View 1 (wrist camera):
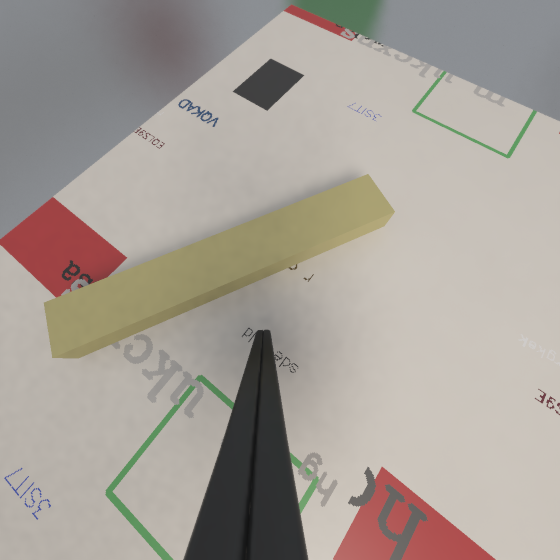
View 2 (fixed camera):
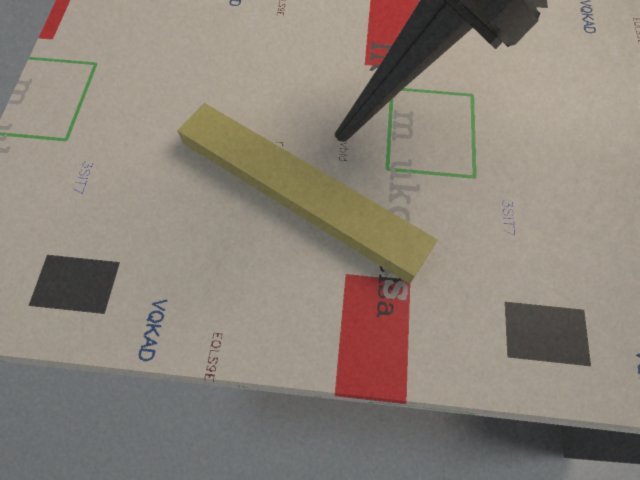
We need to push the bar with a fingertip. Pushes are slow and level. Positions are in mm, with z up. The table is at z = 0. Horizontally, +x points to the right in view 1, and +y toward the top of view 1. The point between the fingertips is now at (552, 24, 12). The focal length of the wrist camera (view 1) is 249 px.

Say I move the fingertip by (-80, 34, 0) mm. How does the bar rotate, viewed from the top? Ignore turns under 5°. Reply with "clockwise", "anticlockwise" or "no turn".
clockwise

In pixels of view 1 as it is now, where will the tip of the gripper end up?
(138, 280)

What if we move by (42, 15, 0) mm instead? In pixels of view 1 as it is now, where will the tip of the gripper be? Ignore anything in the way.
(333, 310)
